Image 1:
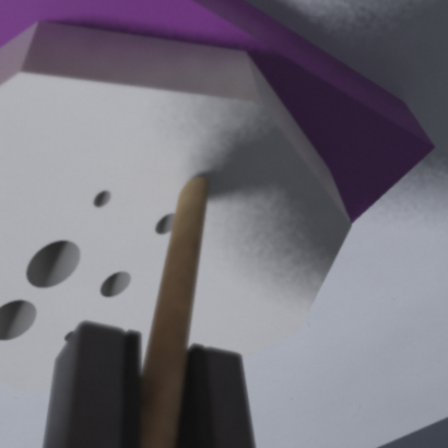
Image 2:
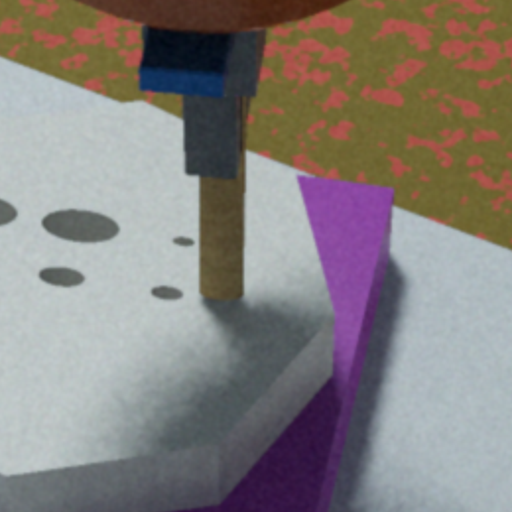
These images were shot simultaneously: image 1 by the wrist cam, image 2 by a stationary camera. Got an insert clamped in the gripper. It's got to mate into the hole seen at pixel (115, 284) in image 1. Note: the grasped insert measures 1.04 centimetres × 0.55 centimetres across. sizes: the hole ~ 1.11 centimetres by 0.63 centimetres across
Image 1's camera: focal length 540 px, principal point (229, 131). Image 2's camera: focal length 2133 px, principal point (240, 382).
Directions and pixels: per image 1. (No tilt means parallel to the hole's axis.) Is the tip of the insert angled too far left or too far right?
Too far right
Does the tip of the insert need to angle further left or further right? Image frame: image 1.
Further left
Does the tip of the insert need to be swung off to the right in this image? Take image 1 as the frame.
No.
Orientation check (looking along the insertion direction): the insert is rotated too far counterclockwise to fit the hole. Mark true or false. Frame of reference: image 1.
True
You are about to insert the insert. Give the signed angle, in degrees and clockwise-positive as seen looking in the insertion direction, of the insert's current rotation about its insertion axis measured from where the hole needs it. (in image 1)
-5°
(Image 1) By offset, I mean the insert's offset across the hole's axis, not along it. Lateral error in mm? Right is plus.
18.4 mm
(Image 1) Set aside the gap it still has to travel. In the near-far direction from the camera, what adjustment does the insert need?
Move it farther from the camera.
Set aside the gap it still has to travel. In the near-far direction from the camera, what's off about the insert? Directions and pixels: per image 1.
It's too near the camera.
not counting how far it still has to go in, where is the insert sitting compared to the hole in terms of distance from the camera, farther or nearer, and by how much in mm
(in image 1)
nearer, 32.7 mm
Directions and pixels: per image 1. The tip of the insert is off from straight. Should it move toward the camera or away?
toward
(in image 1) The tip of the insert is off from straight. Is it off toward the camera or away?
away
